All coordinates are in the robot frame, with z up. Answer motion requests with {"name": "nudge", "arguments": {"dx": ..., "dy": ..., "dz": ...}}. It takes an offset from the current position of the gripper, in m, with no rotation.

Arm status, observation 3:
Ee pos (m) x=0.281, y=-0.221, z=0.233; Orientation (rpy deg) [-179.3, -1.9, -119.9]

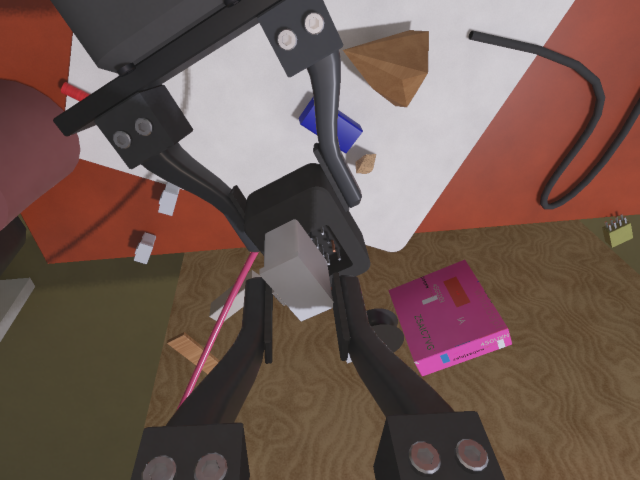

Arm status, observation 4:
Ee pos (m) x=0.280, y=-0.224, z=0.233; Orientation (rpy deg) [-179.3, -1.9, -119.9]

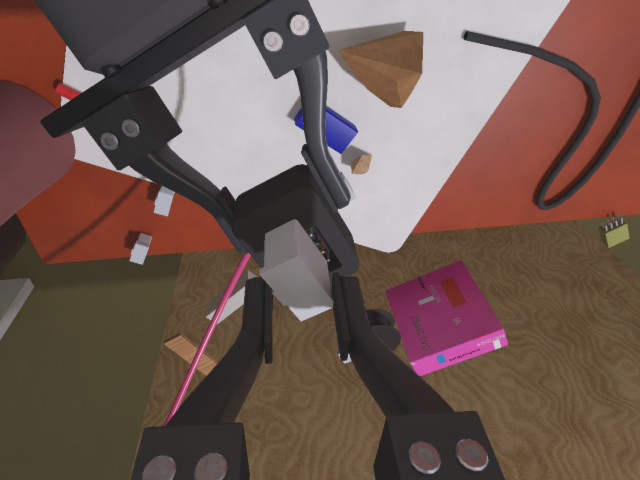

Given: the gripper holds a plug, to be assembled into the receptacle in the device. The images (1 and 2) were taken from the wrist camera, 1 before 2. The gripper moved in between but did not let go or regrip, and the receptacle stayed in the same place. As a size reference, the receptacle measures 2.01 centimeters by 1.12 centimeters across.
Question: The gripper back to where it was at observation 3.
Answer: {"name": "nudge", "arguments": {"dx": 0.001, "dy": 0.003, "dz": 0.000}}
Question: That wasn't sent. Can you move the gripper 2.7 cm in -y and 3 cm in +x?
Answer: {"name": "nudge", "arguments": {"dx": 0.030, "dy": -0.027, "dz": 0.000}}
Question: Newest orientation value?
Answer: [-179.3, -1.9, -119.9]
